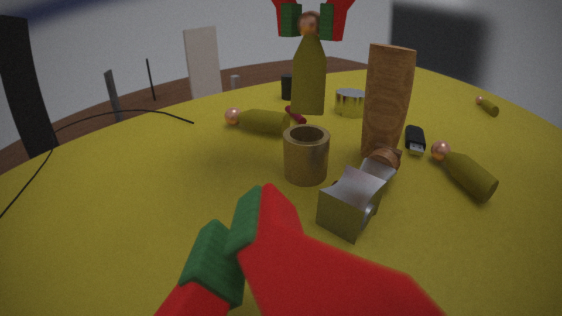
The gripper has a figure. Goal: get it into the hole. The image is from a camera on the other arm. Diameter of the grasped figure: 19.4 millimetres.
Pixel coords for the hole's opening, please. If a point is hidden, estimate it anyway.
[306, 133]
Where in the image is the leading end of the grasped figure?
[306, 113]
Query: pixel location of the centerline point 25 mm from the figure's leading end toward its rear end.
[309, 71]
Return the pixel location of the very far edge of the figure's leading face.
[306, 113]
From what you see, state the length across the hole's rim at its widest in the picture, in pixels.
34
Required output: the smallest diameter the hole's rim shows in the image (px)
15
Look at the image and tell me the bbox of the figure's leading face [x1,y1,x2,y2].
[290, 112, 322, 115]
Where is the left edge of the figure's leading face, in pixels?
[290, 112]
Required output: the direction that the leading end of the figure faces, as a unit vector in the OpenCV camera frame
[-0.05, 0.96, 0.26]
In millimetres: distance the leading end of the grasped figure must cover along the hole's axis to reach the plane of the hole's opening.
10.2 mm
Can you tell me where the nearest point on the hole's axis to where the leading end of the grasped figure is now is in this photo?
[307, 117]
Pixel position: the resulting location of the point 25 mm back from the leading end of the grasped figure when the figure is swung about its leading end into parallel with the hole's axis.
[307, 71]
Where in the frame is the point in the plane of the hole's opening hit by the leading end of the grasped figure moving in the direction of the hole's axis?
[306, 129]
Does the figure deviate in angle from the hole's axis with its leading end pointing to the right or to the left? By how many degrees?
3° left
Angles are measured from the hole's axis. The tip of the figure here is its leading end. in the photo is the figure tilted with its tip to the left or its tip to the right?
left
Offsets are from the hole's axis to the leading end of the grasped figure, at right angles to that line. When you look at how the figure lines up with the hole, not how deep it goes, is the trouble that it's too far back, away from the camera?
Yes
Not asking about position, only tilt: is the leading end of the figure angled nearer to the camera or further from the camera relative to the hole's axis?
nearer
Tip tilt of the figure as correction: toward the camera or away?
As correction, the tip should be tilted 18° away from the camera.
